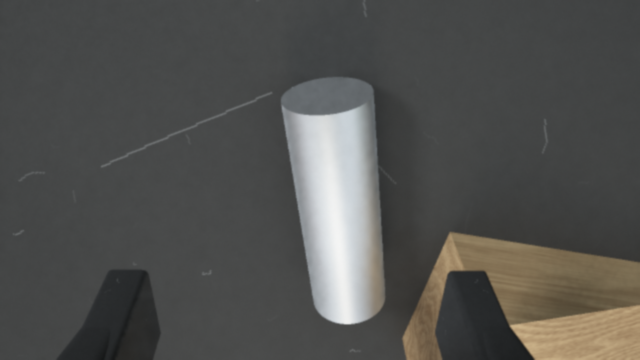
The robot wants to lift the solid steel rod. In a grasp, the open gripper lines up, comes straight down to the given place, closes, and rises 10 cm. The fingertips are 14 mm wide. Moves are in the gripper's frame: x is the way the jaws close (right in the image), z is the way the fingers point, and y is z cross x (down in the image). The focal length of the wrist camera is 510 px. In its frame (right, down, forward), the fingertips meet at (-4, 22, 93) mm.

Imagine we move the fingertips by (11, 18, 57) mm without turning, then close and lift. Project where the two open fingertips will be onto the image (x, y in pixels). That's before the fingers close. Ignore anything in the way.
(250, 202) and (425, 203)

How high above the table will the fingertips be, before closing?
9 mm

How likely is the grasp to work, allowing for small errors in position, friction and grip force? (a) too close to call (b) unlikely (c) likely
c
